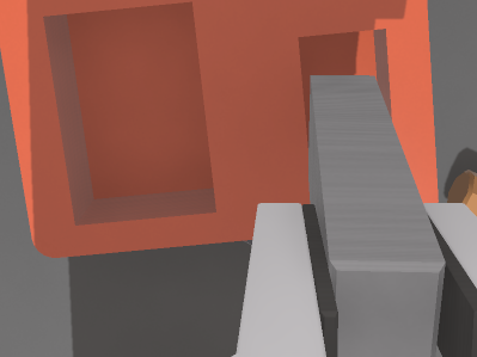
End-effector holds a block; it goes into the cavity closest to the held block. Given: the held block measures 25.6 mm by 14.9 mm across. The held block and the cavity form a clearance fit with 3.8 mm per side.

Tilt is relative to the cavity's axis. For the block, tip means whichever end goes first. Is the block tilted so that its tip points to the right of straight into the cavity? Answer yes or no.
yes
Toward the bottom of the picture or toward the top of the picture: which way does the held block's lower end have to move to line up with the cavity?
up
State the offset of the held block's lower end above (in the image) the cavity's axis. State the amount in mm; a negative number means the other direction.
-4.1
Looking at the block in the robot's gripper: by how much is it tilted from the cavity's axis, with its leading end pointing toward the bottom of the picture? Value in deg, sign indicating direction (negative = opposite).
-10
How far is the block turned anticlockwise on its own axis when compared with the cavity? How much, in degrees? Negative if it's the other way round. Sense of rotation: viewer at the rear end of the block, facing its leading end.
-6
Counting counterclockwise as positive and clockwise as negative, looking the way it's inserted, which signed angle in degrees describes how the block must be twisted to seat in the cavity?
6°
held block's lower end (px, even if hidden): (340, 124)
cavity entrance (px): (346, 96)
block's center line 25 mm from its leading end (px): (349, 173)
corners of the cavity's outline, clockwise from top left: (298, 37), (385, 28), (394, 153), (309, 161)
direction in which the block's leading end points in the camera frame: [0.04, -0.33, 0.94]
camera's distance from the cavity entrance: 17.1 cm
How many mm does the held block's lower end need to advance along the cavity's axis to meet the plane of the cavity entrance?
Can't tell exactly when looking along the axis: probably 9 to 27 mm. A side view would settle it.
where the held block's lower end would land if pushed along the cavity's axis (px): (334, 111)
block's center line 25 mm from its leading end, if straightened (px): (354, 154)
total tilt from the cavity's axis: 10°
